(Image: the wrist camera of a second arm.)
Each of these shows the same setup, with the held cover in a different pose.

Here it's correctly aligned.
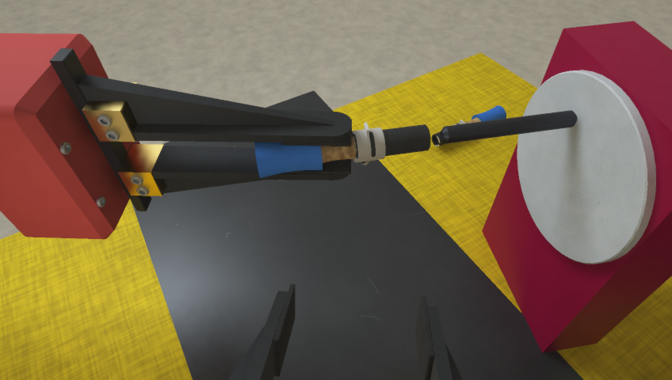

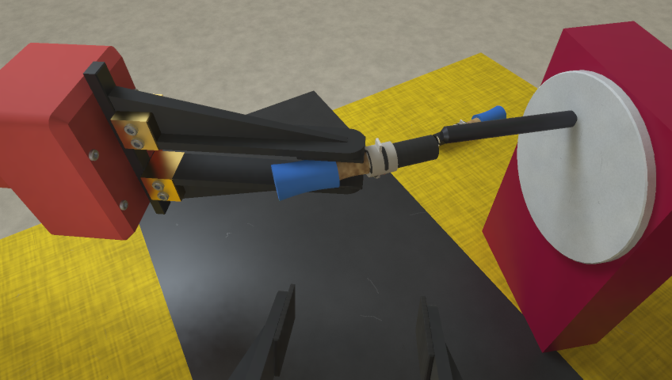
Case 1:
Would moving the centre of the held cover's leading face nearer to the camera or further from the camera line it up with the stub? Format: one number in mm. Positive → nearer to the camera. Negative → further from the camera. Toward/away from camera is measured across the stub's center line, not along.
8.0
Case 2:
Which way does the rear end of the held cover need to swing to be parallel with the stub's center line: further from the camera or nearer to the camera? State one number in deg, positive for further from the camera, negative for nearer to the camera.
4
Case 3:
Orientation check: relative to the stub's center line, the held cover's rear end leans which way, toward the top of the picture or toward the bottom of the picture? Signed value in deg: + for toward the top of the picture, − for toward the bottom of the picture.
-5
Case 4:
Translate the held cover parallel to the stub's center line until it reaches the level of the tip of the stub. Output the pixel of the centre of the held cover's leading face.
[437, 146]

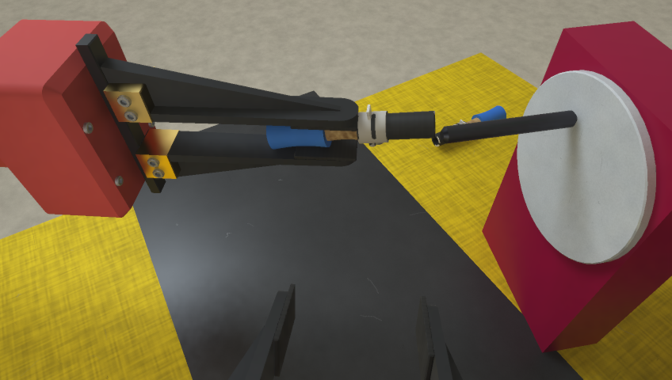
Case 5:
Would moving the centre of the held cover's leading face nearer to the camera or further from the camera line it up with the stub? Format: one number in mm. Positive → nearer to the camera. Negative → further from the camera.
-6.3
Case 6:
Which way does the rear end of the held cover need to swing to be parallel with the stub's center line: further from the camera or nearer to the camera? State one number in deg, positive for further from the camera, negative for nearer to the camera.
-21
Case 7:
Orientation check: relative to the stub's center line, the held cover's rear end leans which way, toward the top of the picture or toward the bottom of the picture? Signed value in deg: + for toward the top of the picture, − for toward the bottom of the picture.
5
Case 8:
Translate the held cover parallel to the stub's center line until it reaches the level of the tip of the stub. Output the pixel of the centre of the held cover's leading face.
[445, 123]

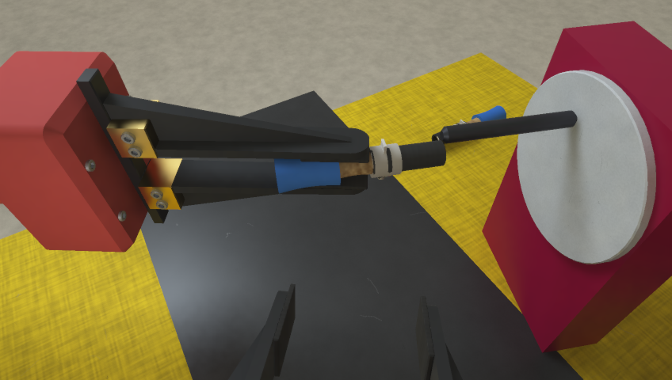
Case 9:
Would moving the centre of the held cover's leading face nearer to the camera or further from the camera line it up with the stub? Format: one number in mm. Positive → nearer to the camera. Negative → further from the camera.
2.3
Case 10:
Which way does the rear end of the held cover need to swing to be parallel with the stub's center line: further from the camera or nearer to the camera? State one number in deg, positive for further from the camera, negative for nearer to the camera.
0
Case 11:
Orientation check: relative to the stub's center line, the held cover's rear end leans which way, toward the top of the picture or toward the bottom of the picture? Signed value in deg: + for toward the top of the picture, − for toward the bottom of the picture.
0
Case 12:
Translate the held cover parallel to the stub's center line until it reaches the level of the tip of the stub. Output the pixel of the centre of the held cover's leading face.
[441, 152]

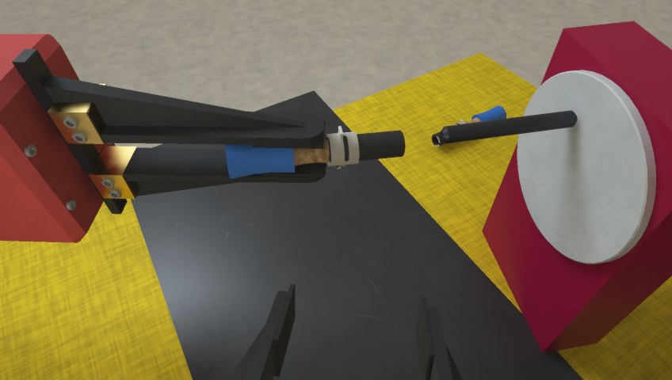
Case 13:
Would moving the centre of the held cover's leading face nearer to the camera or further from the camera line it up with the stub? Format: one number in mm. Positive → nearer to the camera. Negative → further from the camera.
-0.5
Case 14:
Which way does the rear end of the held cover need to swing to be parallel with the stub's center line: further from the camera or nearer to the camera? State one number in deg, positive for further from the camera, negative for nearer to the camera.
1
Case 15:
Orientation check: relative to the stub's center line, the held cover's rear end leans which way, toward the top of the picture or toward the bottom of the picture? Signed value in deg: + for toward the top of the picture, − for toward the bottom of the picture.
2
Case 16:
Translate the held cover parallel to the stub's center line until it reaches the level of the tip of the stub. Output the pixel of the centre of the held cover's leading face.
[442, 138]

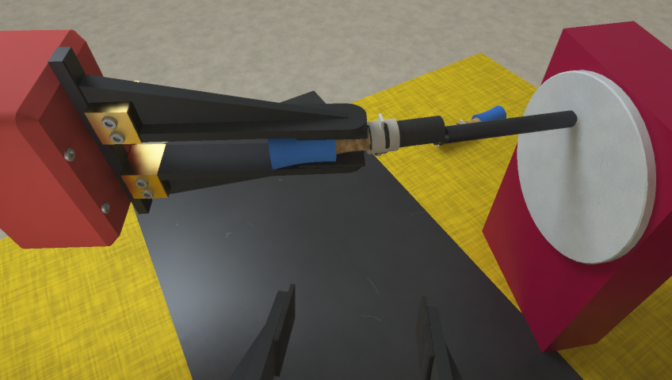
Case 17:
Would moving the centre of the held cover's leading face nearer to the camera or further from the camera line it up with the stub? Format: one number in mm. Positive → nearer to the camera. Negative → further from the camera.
-3.0
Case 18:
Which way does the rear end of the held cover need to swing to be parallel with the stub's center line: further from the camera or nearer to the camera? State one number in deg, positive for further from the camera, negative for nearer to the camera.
0
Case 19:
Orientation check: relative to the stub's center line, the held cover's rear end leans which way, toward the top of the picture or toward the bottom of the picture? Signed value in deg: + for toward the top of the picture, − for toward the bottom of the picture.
0
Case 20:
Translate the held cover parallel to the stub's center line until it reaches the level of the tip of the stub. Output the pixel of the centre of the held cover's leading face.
[443, 128]

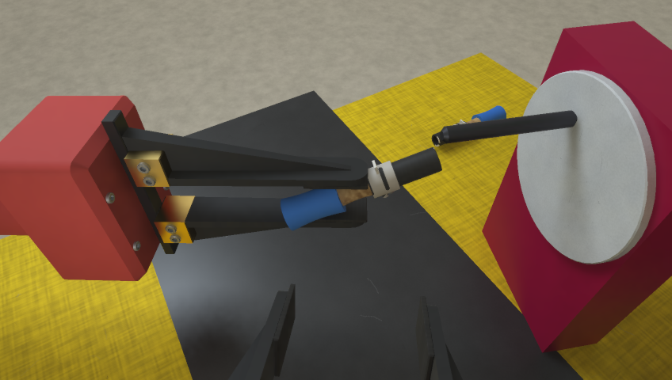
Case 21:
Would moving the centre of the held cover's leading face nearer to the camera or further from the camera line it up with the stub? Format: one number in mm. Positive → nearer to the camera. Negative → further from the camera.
3.8
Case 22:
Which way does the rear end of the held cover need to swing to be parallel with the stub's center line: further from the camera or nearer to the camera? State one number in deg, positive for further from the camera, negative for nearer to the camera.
-13
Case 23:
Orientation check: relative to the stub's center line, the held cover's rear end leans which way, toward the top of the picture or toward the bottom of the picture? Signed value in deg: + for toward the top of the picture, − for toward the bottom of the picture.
-13
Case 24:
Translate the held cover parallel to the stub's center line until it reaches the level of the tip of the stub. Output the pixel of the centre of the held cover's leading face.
[441, 158]
